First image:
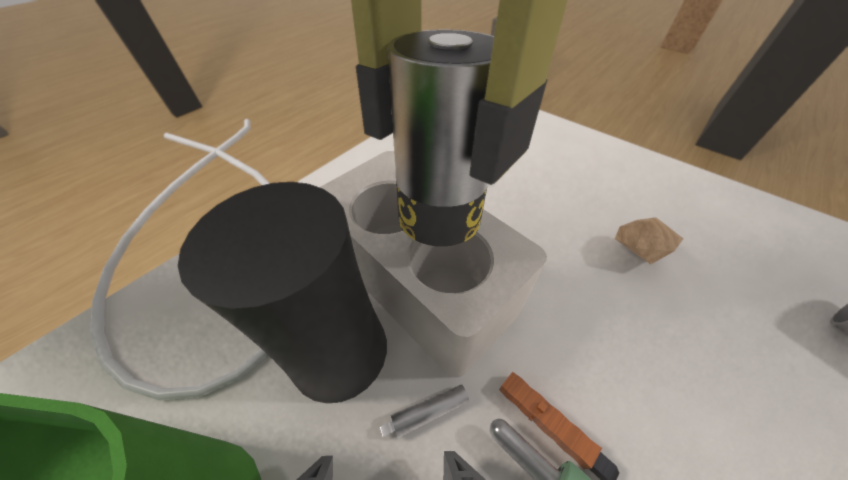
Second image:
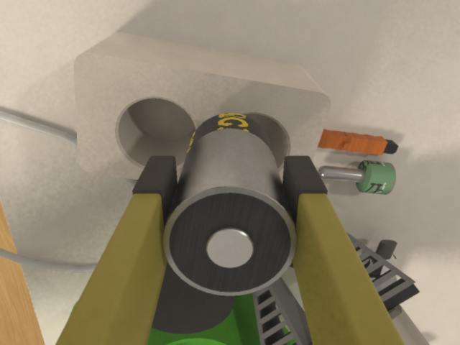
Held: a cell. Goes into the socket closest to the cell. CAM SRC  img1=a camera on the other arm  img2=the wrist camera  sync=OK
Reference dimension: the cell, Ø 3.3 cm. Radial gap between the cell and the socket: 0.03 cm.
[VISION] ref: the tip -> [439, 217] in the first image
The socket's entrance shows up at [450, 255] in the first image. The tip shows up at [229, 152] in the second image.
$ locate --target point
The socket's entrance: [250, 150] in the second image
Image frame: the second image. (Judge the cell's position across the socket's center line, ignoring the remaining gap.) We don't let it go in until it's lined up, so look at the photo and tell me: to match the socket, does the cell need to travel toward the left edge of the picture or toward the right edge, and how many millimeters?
Toward the right edge, 8.8 mm
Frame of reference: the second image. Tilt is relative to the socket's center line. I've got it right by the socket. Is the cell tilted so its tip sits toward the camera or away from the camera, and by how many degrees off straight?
Tip away from the camera, 5°
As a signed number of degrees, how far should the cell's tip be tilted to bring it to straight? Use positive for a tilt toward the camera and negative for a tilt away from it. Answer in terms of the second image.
+5°
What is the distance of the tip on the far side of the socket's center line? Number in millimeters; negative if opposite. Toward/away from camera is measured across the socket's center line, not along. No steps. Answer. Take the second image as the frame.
-6.8
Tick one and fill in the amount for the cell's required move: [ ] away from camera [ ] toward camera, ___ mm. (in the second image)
Away from camera, 6.8 mm
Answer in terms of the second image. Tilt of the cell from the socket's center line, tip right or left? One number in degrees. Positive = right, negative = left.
1
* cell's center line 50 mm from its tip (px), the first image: [447, 87]
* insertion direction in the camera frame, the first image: [0.01, 0.63, 0.78]
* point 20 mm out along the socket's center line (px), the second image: [254, 173]
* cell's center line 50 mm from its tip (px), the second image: [229, 221]
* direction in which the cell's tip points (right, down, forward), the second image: [0.00, -0.43, 0.90]
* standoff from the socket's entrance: 12.5 mm
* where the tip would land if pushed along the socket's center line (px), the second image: [228, 139]
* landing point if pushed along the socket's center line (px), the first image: [438, 237]
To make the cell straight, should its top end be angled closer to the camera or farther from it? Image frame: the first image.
It should be angled closer to the camera.
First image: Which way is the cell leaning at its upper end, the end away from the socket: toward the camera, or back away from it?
Back away from it
